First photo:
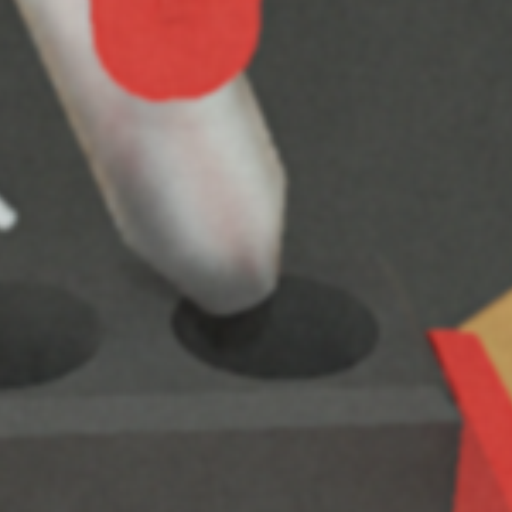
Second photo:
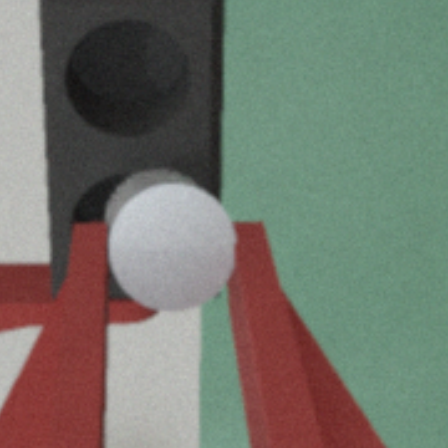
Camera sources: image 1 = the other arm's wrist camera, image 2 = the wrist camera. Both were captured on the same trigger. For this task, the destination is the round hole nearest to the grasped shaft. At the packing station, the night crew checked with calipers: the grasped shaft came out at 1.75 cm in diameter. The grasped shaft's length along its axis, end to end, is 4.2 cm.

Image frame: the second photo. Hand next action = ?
Tilt the grasped shaft's rear end 2.9° left and 21.7° away from the camera, pivoting on its tip. Move the grasped shaft 4.2 mm left and 3.2 mm away from the camera. Then guide it straight in.
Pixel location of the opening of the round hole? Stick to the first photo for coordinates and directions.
(274, 324)
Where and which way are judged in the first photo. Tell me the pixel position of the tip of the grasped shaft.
(238, 290)
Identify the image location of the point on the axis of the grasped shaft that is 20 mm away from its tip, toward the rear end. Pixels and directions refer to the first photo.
(169, 126)
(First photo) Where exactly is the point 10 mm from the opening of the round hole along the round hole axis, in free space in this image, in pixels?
(278, 237)
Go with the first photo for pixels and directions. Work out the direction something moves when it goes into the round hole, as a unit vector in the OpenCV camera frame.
[0.01, 0.91, 0.41]
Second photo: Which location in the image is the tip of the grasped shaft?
(153, 215)
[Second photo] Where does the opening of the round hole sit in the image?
(130, 227)
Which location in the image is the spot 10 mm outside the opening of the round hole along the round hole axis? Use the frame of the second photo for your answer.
(130, 255)
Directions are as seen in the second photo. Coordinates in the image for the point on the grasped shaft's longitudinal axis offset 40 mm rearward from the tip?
(171, 246)
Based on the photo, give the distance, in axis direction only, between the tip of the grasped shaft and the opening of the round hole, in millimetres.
1.7 mm
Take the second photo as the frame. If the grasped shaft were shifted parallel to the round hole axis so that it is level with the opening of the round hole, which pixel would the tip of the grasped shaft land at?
(153, 210)
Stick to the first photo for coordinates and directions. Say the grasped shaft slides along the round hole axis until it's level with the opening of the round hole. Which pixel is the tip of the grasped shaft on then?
(238, 304)
